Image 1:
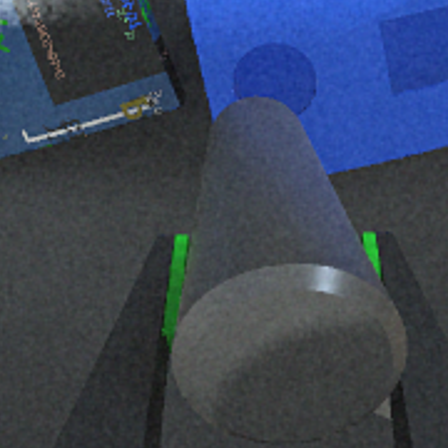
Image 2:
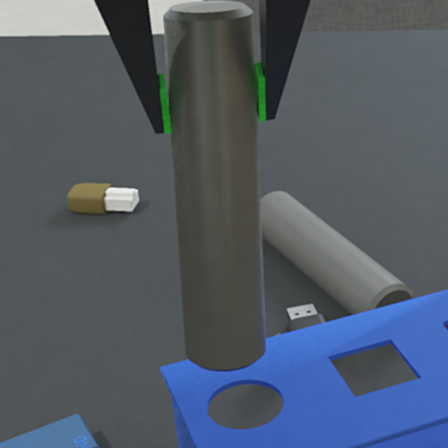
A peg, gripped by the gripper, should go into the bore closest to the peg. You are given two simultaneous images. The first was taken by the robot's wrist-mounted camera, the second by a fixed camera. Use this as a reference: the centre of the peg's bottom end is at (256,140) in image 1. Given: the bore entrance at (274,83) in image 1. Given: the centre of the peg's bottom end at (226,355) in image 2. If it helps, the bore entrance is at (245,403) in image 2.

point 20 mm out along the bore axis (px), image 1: (274,105)
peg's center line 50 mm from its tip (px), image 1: (265,202)
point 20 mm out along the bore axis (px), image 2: (240,353)
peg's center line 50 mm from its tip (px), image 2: (218,201)
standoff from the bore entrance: 26 mm
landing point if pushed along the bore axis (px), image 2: (233,421)
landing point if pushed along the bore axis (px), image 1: (258,108)

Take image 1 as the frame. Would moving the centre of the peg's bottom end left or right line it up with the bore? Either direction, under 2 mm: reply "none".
right

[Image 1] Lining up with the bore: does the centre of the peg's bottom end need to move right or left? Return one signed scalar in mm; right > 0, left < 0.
5

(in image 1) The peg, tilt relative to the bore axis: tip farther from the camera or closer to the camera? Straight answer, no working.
farther

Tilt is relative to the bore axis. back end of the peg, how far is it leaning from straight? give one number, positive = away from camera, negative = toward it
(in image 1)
-9°

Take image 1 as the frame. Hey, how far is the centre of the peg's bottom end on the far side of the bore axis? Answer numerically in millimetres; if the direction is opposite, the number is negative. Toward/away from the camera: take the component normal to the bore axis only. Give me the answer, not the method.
8

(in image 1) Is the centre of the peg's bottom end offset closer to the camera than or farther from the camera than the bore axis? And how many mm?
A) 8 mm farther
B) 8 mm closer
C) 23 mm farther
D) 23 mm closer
A

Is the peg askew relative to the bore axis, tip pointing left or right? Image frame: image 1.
left

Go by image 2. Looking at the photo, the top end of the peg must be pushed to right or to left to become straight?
left

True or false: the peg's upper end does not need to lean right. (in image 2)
true
